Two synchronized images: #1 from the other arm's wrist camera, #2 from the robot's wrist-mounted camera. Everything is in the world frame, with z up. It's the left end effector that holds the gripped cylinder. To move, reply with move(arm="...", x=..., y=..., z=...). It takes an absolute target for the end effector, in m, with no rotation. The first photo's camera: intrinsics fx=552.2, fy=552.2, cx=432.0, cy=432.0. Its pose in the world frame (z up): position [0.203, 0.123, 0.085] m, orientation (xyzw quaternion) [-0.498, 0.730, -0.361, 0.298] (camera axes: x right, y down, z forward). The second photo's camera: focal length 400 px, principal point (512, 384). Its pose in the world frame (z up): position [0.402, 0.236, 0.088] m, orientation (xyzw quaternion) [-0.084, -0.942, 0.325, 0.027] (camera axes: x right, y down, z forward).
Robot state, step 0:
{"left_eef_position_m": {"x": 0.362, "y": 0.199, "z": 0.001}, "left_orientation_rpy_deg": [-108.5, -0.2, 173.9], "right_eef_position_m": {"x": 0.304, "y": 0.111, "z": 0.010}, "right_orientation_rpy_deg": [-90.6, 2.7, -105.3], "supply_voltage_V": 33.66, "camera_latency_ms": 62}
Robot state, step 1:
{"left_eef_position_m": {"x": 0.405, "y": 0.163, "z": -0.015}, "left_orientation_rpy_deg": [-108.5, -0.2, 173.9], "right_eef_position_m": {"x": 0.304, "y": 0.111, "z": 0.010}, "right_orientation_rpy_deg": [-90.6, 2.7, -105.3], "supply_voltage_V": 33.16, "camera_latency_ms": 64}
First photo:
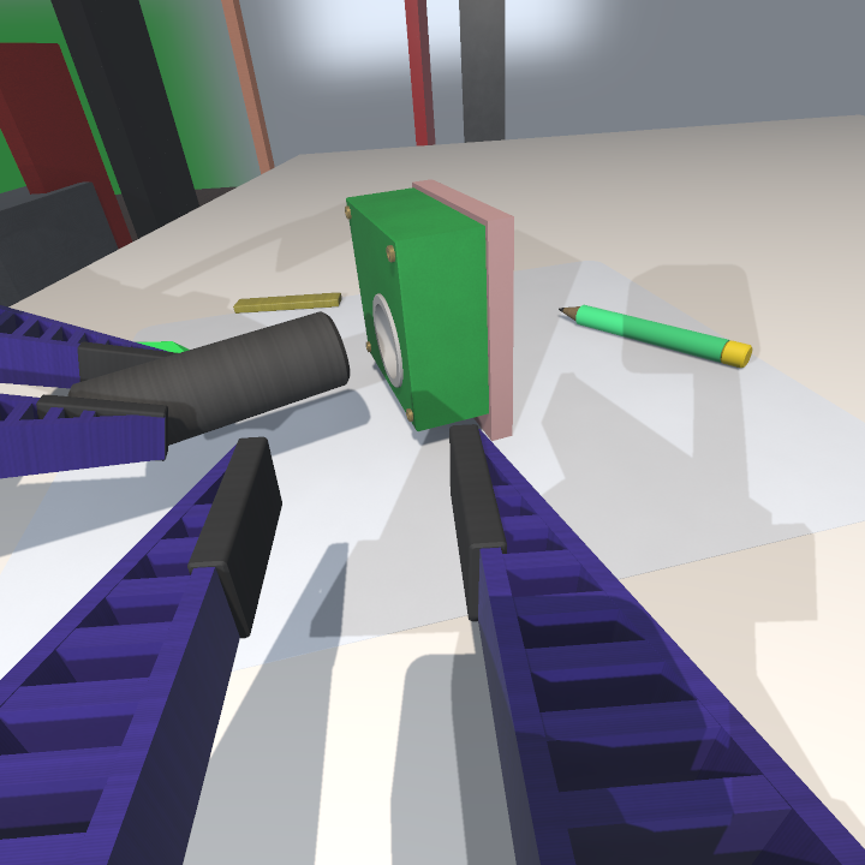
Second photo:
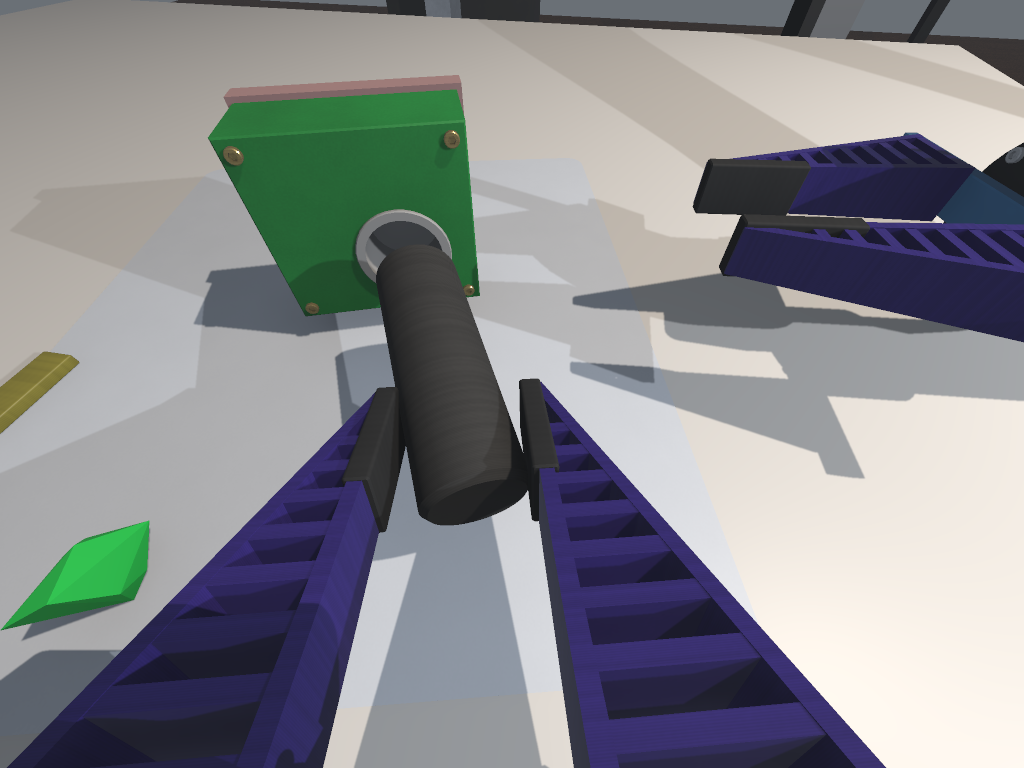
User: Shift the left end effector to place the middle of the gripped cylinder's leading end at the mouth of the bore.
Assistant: move(arm="left", x=0.410, y=0.141, z=-0.020)
